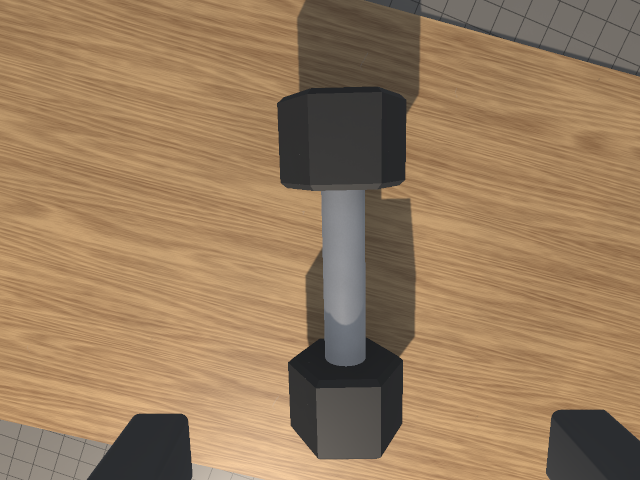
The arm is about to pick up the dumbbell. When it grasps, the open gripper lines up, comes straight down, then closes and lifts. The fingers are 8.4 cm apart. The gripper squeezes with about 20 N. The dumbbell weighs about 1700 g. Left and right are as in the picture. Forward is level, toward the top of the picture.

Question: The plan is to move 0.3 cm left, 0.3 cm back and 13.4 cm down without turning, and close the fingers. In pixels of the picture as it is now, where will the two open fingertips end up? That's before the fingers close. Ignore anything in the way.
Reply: (261, 288) and (413, 286)

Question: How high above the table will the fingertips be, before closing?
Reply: 3.9 cm

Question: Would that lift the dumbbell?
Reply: No
